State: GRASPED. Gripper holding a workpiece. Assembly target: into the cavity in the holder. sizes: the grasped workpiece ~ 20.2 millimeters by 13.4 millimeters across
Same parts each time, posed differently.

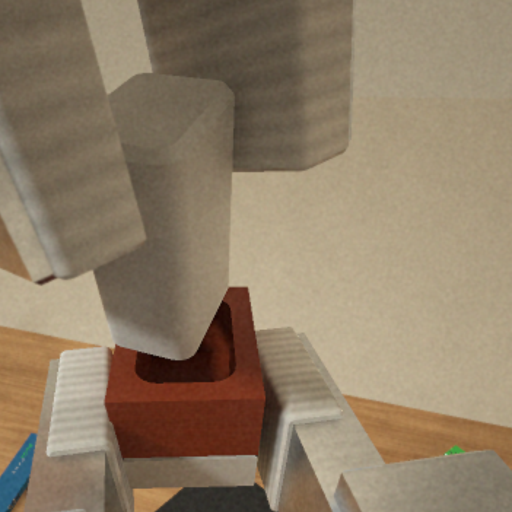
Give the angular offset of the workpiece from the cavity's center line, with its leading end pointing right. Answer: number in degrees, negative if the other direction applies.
1
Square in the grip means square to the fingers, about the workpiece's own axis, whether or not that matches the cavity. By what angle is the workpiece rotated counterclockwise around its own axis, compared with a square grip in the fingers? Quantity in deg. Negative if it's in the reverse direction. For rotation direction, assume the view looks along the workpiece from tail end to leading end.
27
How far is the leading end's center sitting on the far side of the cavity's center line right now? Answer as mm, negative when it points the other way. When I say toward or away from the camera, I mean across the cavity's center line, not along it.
0.6
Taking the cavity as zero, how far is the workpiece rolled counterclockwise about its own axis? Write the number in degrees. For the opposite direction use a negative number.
-21
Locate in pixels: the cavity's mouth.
[186, 336]
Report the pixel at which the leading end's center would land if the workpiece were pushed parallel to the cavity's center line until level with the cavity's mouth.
[175, 334]
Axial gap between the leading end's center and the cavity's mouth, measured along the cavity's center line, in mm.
4.0 mm

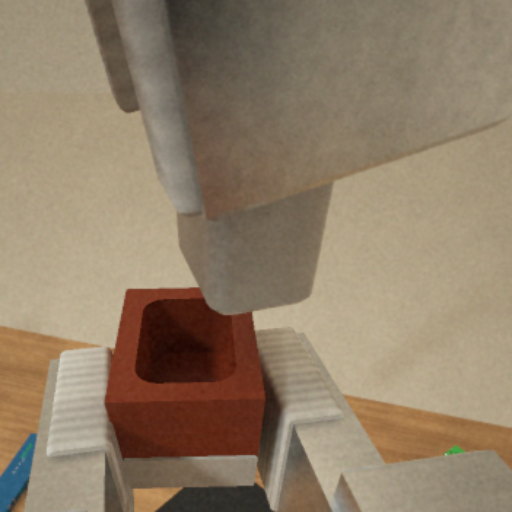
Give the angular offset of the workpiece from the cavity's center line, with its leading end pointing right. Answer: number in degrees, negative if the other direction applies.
0
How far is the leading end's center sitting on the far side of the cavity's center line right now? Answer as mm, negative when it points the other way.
-3.7
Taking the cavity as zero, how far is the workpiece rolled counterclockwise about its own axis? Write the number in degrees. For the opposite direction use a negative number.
14
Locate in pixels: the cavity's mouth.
[186, 336]
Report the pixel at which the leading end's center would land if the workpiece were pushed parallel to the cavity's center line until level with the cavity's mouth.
[236, 349]
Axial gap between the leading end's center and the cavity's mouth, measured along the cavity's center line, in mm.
13.2 mm
